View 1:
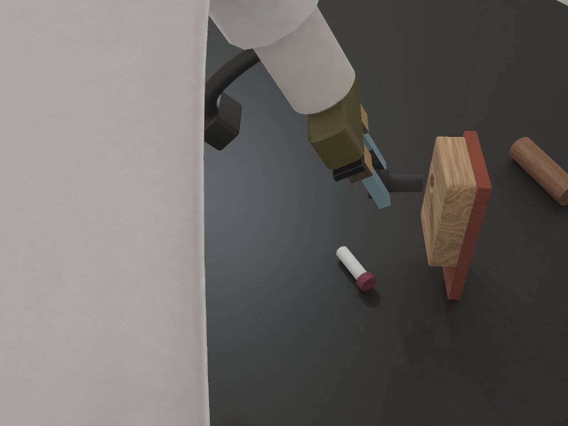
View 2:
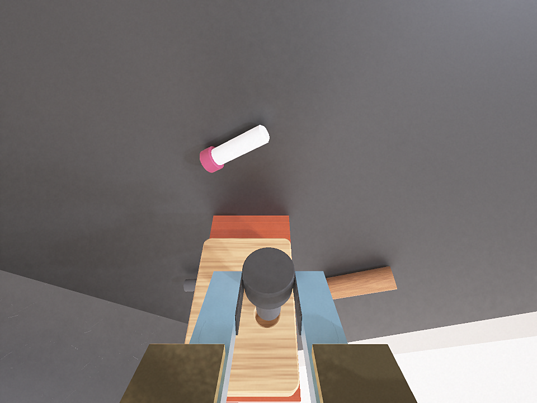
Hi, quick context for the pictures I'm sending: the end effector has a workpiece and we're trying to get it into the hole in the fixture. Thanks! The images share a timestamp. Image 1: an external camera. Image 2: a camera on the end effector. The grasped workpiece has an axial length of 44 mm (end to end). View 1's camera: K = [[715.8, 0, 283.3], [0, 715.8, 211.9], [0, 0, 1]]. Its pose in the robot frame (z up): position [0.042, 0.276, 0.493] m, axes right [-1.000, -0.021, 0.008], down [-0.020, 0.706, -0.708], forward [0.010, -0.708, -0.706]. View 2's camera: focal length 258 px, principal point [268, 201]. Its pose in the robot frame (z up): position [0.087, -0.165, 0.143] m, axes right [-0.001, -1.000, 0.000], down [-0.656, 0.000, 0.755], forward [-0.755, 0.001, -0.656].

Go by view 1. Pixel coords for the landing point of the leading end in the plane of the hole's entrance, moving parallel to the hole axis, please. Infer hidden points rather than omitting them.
[431, 183]
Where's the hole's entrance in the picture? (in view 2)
[266, 313]
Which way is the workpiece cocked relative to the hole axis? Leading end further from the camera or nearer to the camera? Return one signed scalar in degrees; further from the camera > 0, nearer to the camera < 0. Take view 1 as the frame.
-2
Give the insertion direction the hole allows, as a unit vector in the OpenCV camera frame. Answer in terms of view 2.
[0.00, 0.66, 0.76]
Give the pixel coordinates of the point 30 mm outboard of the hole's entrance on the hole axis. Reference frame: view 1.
[395, 182]
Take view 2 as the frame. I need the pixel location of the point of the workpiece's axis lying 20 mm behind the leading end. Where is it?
[268, 292]
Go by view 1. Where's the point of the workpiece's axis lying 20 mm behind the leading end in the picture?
[397, 183]
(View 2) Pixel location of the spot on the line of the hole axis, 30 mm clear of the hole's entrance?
[266, 294]
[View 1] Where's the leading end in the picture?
[422, 183]
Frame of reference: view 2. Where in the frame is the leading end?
[268, 307]
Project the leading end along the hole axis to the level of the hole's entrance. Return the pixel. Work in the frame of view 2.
[268, 312]
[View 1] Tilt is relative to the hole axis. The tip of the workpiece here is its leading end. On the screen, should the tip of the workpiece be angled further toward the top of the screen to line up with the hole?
No
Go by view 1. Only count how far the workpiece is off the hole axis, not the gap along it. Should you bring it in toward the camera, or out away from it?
In toward the camera
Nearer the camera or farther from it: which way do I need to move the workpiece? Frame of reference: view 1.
Nearer the camera.
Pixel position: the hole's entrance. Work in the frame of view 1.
[431, 183]
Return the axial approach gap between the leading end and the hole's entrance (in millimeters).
8.0
